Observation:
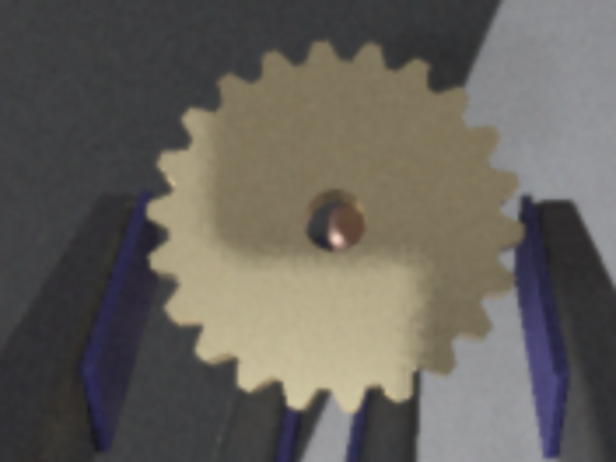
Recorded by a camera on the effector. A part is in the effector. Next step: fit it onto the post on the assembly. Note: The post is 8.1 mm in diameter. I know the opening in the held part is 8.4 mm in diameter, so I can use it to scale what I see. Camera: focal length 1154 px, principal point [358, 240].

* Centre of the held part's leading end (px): [336, 231]
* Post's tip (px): [356, 224]
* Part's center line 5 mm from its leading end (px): [335, 224]
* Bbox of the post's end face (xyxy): [336, 204, 376, 243]
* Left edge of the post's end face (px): [336, 224]
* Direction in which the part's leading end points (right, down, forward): [0.01, 0.18, 0.98]
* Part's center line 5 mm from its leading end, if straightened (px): [335, 224]
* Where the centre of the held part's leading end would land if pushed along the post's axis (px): [338, 239]
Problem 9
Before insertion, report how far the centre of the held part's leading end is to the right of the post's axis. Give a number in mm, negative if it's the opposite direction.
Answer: -2.6
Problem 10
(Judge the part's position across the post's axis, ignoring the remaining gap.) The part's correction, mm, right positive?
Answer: 2.6 mm
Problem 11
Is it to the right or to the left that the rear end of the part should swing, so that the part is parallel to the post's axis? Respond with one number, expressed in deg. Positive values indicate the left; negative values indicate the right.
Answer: 0
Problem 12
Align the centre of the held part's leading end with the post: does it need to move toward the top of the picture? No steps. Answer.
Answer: Yes
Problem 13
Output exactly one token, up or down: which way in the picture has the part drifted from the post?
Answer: down
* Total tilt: 0°
